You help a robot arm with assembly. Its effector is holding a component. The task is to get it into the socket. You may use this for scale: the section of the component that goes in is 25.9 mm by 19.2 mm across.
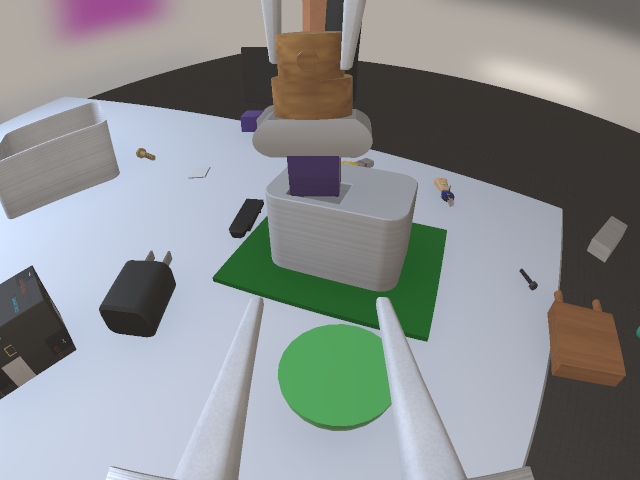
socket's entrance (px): [320, 188]
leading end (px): [316, 188]
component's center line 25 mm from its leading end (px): [314, 145]
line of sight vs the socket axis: 61 degrees
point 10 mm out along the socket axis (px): [320, 172]
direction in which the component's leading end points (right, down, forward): [0.04, 0.80, 0.59]
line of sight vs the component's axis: 62 degrees
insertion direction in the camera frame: [0.00, 0.80, 0.60]
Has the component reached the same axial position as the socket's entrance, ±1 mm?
yes
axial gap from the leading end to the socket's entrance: 0.06 cm
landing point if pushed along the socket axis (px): [316, 189]
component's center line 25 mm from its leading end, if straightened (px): [316, 145]
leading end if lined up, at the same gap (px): [320, 187]
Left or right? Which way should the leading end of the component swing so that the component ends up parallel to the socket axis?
left
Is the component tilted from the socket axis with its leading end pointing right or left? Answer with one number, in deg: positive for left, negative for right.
-2
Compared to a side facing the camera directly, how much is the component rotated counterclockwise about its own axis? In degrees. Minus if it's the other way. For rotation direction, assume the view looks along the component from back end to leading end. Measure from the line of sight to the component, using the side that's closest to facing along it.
-7
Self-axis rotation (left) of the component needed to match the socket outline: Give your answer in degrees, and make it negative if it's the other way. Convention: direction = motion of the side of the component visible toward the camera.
15
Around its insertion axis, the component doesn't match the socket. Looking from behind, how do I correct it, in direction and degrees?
Clockwise by 15°
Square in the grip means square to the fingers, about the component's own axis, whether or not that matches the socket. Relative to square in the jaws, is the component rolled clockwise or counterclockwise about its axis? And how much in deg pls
15 degrees counterclockwise
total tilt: 2 degrees
